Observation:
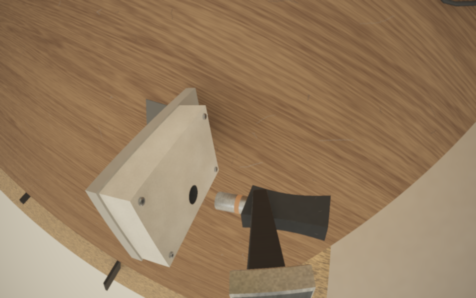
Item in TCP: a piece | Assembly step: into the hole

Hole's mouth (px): [193, 194]
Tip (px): [217, 200]
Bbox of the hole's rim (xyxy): [188, 184, 197, 204]
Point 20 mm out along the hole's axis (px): [222, 199]
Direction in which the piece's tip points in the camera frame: [-0.94, -0.10, 0.31]
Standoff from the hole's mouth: 17.4 mm
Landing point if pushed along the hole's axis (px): [192, 196]
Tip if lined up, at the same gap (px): [218, 198]
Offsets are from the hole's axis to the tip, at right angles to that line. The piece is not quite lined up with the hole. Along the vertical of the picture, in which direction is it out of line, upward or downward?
Downward
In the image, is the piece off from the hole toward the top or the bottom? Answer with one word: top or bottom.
bottom
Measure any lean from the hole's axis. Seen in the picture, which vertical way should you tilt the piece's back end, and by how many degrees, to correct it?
Up, 2°
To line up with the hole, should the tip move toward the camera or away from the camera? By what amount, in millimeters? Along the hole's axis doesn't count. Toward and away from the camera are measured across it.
Away, 1.0 mm
